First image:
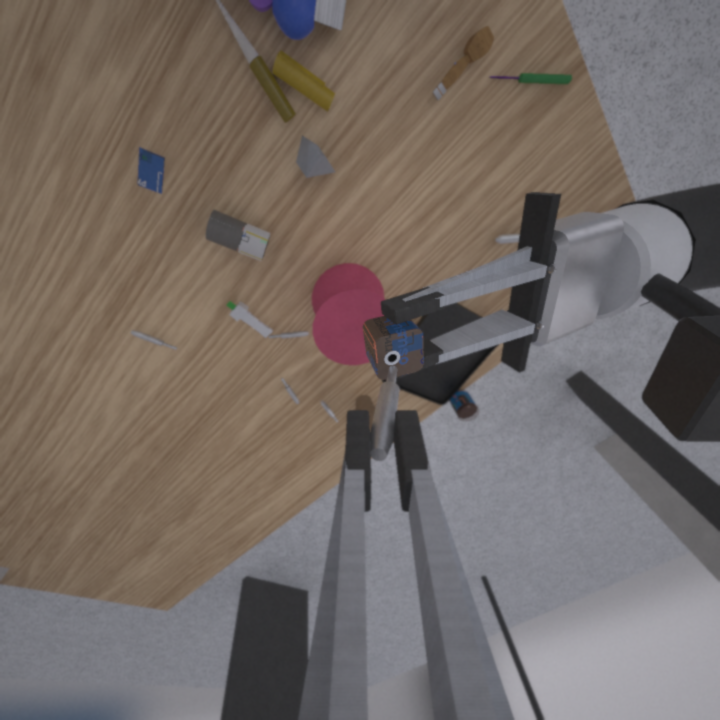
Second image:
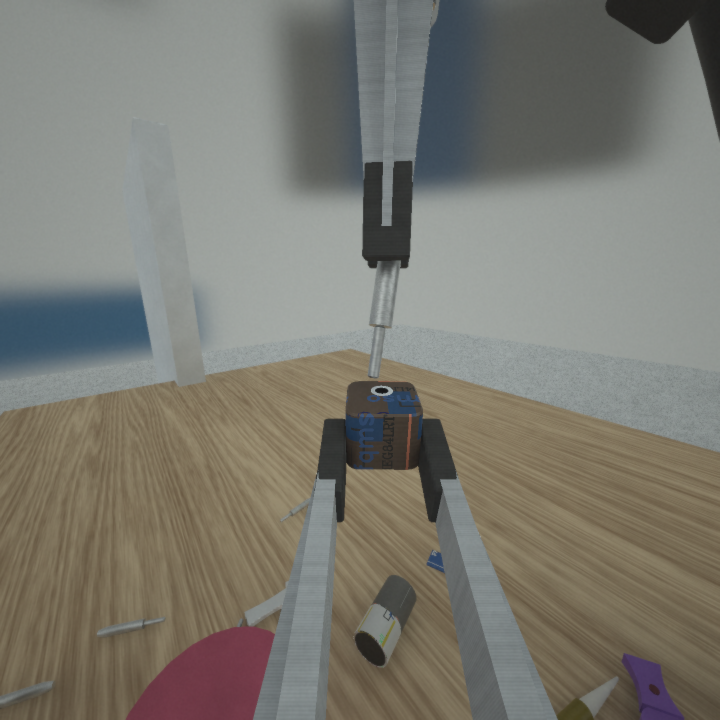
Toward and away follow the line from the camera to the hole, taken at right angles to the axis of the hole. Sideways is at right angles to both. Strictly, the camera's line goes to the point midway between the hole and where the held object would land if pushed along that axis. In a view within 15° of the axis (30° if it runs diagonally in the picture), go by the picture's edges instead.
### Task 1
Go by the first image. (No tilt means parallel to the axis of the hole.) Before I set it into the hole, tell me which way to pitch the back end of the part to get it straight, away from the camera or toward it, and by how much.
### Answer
Away from the camera by 16°
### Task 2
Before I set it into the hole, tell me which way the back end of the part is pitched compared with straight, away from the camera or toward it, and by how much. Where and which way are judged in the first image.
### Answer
Toward the camera by 16°
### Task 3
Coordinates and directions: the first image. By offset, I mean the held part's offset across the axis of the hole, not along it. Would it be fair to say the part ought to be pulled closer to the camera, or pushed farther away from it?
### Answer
pulled
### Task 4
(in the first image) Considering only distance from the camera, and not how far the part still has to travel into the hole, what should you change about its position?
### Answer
Move it closer to the camera
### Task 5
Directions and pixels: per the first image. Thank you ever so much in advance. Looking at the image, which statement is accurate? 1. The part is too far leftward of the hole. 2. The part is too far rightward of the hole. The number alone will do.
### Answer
1
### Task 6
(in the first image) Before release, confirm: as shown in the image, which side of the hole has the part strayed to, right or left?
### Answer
Left
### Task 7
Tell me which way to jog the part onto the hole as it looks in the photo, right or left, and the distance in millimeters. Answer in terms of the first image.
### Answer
Right, 2.2 millimeters
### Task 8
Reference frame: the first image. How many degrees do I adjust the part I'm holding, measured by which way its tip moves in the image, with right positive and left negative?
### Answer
-18°
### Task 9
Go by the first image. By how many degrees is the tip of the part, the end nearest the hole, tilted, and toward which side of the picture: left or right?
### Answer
18° to the right
